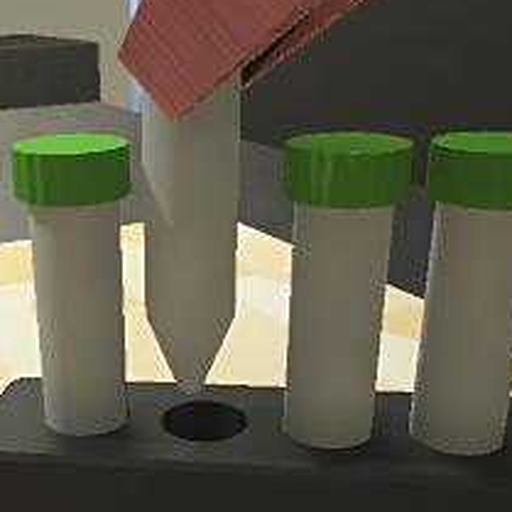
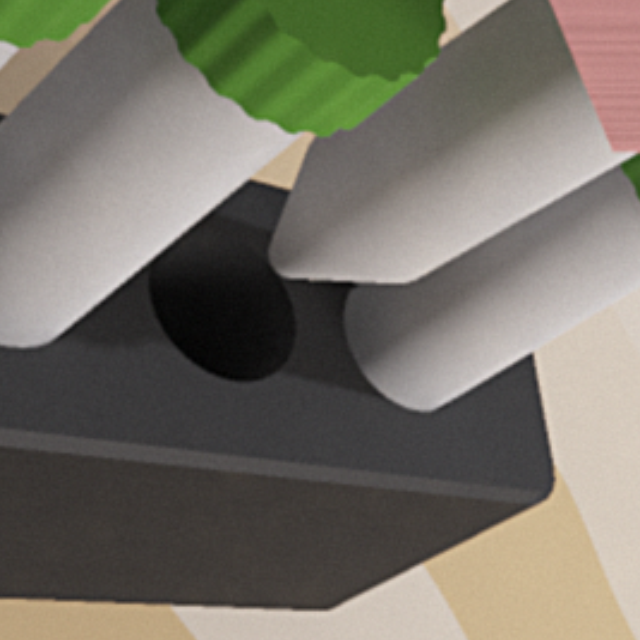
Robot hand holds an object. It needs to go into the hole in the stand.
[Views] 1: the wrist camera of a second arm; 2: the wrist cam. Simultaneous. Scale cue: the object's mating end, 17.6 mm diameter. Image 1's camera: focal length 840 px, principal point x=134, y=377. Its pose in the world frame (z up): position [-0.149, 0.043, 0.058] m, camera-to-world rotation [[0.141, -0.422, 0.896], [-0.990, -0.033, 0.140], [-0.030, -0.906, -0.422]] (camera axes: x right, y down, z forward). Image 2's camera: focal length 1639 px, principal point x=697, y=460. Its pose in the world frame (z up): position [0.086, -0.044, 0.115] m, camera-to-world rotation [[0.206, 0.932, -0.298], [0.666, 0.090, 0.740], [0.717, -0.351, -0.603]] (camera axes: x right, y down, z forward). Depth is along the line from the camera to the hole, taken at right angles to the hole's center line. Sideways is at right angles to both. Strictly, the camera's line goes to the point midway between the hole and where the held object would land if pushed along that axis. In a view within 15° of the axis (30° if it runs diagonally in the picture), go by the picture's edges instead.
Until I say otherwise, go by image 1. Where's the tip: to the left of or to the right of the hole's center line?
left
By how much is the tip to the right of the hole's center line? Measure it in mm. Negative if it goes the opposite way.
-2.9
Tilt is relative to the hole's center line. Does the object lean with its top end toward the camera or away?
away
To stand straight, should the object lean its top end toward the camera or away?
toward
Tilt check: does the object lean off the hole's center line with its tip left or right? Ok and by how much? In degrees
0°
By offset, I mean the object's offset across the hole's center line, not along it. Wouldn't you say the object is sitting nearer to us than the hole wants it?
Yes
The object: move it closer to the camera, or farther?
Farther
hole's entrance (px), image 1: x=204, y=420
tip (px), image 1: x=190, y=389
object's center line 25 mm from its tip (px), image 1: x=190, y=268
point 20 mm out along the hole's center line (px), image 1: x=204, y=331
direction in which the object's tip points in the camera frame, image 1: [0.02, 0.93, 0.36]
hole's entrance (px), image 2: x=224, y=305
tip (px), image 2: x=285, y=258
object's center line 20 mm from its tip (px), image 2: x=399, y=186
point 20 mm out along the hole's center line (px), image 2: x=330, y=225
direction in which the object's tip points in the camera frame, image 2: [-0.73, 0.29, 0.62]
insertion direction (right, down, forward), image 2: [-0.72, 0.35, 0.60]
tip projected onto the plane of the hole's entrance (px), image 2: x=244, y=290
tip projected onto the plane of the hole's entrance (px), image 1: x=190, y=425
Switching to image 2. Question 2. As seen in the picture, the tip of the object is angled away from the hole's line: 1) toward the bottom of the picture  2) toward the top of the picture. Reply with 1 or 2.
2
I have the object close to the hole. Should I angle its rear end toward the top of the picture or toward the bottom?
Top
